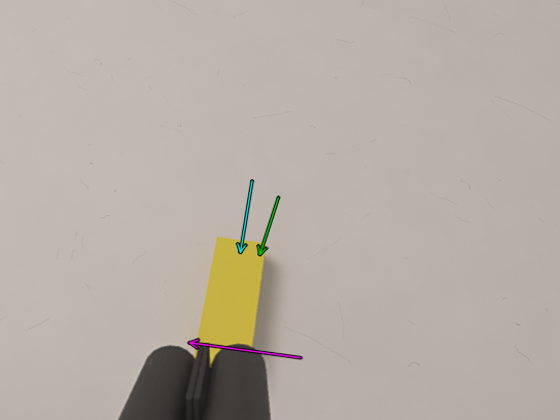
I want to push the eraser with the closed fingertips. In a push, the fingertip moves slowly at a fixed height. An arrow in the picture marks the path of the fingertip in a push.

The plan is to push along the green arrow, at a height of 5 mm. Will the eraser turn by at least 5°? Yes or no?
No
